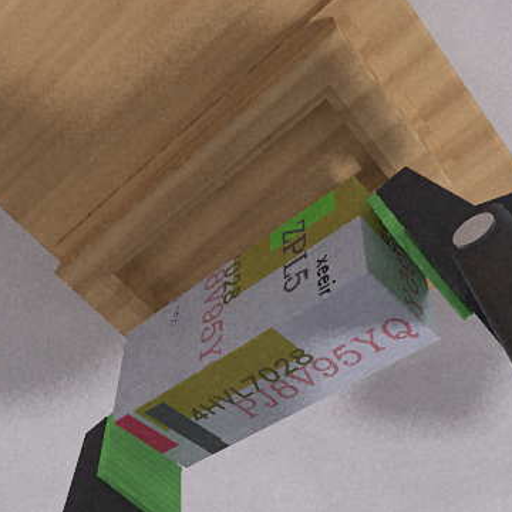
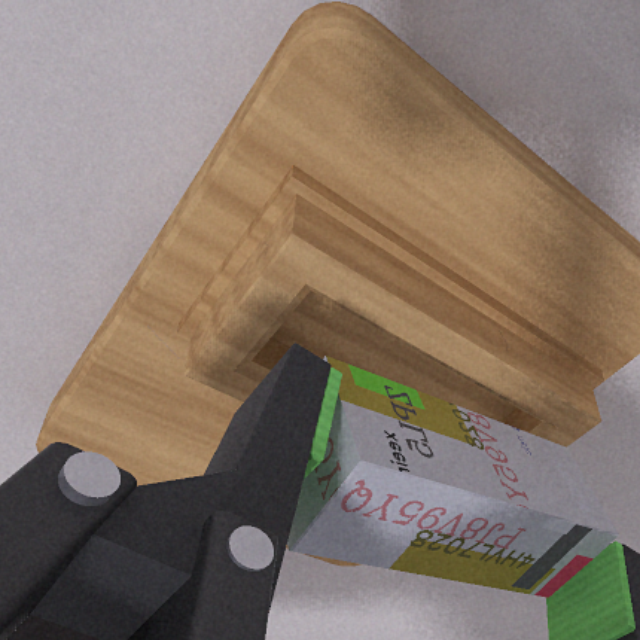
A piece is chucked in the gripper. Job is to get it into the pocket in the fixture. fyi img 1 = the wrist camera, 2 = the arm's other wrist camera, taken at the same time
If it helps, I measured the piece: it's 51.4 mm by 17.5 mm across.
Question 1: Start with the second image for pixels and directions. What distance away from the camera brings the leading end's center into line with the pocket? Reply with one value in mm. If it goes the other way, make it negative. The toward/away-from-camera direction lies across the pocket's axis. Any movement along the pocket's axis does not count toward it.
4

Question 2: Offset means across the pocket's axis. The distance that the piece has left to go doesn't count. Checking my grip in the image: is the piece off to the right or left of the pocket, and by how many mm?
Right, 4 mm

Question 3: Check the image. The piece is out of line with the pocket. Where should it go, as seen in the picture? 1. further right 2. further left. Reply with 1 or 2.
2

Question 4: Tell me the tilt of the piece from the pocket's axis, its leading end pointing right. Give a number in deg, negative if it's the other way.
-14

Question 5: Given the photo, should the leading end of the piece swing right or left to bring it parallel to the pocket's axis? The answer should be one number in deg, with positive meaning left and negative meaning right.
-14

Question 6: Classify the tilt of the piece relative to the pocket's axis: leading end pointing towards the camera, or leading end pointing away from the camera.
Away

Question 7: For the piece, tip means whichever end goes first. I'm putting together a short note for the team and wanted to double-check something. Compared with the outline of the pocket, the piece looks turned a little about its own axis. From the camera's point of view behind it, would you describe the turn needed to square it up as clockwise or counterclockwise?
Clockwise

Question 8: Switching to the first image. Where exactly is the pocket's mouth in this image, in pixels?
[243, 233]

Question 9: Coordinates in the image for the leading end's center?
[261, 291]

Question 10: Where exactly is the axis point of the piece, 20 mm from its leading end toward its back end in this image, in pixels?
[261, 380]

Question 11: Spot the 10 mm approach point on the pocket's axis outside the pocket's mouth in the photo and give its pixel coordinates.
[241, 258]

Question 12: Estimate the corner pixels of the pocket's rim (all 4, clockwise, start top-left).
[111, 279], [327, 101], [390, 183], [176, 340]

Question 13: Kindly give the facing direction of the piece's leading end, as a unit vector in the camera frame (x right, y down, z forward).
[0.04, -0.74, 0.67]

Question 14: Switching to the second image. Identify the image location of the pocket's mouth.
[407, 401]

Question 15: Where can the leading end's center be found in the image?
[431, 444]

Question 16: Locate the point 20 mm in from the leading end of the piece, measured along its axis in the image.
[470, 536]

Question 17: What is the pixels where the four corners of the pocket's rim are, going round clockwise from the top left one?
[310, 298], [543, 429], [480, 478], [250, 369]

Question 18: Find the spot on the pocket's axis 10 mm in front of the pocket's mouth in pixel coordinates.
[409, 442]

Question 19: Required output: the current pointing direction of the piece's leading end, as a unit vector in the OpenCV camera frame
[-0.33, -0.69, 0.65]

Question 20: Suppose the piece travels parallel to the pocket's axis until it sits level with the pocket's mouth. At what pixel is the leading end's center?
[426, 383]

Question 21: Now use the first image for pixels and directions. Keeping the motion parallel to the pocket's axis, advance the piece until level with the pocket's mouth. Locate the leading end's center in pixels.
[262, 254]

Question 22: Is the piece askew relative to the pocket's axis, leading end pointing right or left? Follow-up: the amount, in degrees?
Left, 1°

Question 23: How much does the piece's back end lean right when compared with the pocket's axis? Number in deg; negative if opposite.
1

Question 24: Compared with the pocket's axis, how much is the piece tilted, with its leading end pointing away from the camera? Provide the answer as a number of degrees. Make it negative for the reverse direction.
-14

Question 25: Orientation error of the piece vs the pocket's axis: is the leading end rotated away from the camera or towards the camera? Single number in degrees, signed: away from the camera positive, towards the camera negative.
-14

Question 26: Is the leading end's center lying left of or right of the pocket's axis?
Right
